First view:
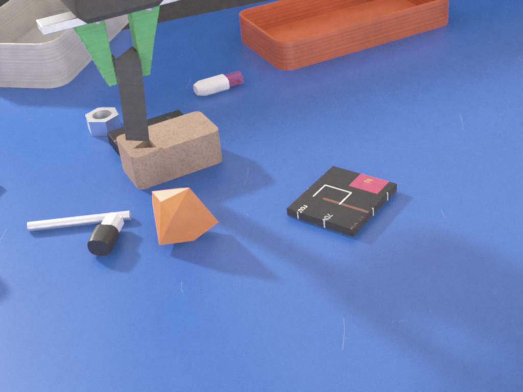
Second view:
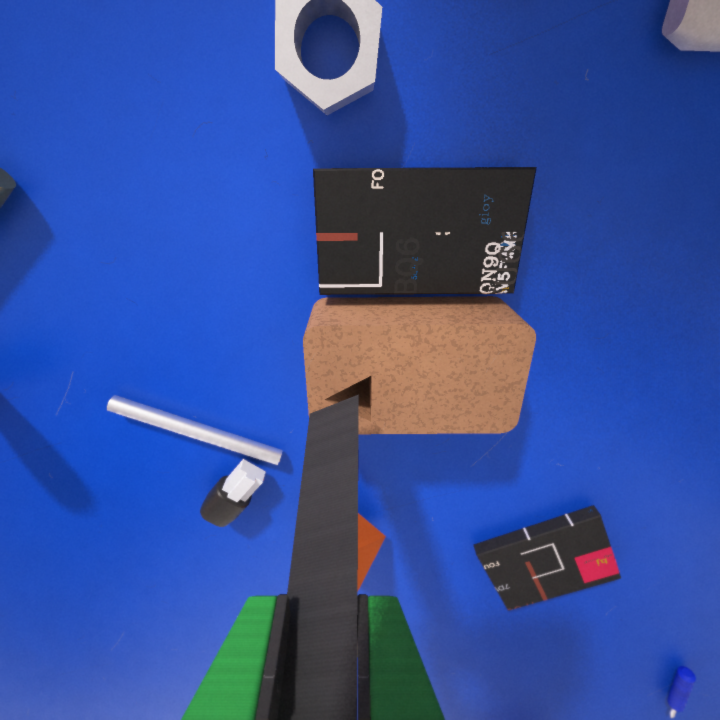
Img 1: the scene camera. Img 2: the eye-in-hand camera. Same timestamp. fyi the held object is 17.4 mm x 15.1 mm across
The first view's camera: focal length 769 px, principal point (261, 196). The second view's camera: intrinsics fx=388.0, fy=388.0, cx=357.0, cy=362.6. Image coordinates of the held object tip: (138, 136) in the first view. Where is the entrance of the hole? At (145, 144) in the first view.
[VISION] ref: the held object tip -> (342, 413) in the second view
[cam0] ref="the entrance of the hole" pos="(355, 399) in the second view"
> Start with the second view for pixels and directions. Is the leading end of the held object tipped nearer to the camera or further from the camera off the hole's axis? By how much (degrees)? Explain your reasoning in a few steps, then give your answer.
Leading end at (342, 413)
50 mm back along its center line: (333, 594)
If it were straight, that would be at (333, 560)
The difference has a component of 42.4 px further from the camera
At about 3.14 px/mm, that's 42.4 / 3.14 = 13.5 mm
Its tail end leans asin(13.5 / 50) = 16° that way, so its leading end points nearer to the camera
So: nearer, 16°

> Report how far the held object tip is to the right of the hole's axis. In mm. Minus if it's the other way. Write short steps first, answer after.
Leading end at (342, 413), hole at (355, 399)
Gap along the axis ≈ 8.4 mm
Pushed straight in, it lands at (343, 399)
Its miss has a component of 12.4 px to the left
Scale that way ≈ 3.05 px/mm
Offset = 12.4 / 3.05 = 4.1 mm
So: -4.1
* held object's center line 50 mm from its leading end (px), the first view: (132, 83)
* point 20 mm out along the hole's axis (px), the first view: (141, 120)
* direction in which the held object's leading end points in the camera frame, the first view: [-0.03, 0.67, 0.74]
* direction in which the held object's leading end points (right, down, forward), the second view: [0.01, -0.68, 0.74]
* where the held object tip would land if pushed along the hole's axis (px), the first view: (140, 146)

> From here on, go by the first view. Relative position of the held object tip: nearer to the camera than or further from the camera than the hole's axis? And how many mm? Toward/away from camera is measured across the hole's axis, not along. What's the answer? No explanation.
nearer, 0.9 mm

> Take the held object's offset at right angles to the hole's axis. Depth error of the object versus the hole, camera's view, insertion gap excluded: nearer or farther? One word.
nearer
